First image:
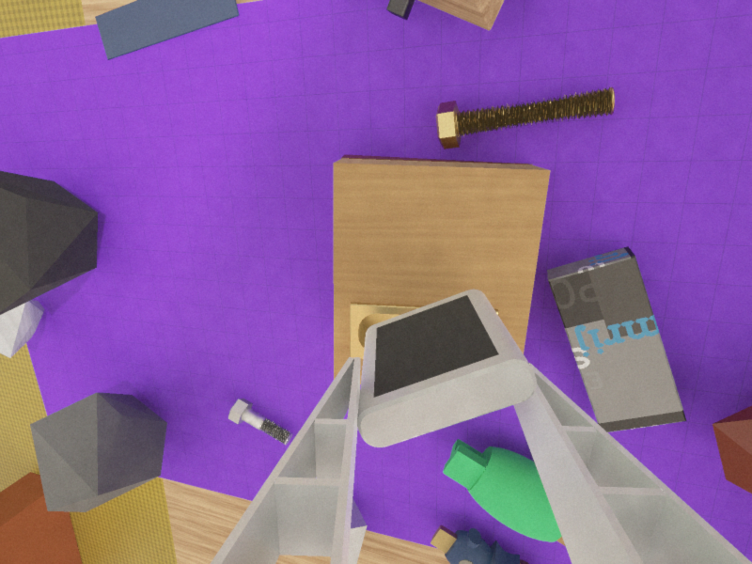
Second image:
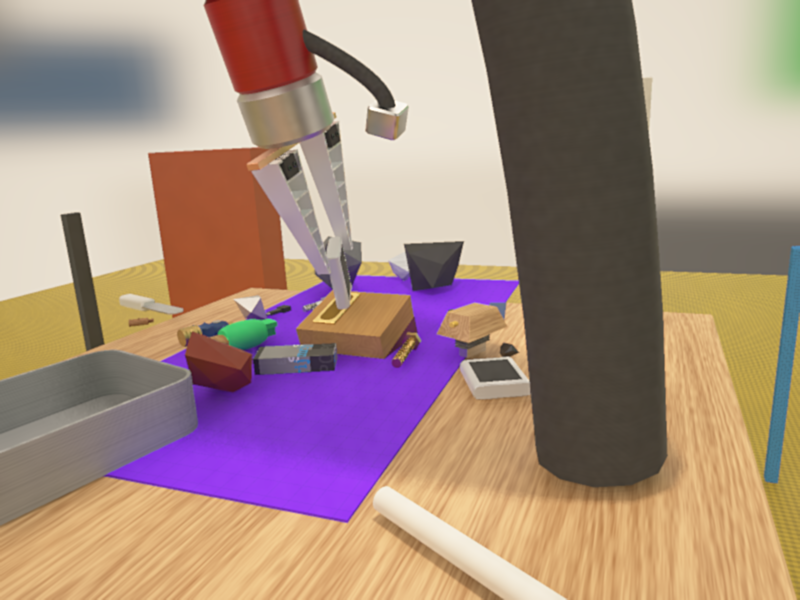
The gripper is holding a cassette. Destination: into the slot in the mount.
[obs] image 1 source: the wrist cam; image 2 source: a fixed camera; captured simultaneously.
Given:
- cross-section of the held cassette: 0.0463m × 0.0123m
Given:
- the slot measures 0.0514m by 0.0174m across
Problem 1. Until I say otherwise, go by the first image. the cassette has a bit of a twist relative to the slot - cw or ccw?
ccw
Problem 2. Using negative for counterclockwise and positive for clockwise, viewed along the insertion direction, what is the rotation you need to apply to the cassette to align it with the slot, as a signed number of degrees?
+24°
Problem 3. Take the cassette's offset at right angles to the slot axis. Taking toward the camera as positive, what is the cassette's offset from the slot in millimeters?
11.4 mm
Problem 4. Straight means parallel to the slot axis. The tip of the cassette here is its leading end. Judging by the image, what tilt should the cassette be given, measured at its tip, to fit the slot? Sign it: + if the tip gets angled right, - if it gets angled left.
3°
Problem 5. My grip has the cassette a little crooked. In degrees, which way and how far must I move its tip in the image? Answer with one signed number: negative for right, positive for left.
-3°
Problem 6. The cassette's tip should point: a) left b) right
b
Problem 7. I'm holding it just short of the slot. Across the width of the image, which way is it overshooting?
To the right.
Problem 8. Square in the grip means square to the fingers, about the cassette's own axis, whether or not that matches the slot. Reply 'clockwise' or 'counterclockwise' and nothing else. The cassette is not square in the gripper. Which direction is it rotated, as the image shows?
counterclockwise
